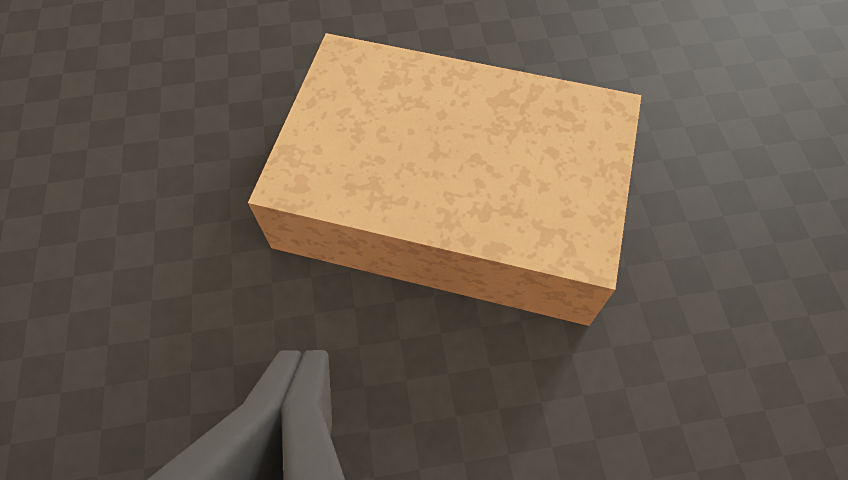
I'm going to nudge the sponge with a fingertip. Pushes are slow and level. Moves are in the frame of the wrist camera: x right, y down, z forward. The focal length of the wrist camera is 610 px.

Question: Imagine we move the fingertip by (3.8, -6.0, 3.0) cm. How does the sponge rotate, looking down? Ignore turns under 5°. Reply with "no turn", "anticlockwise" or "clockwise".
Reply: clockwise
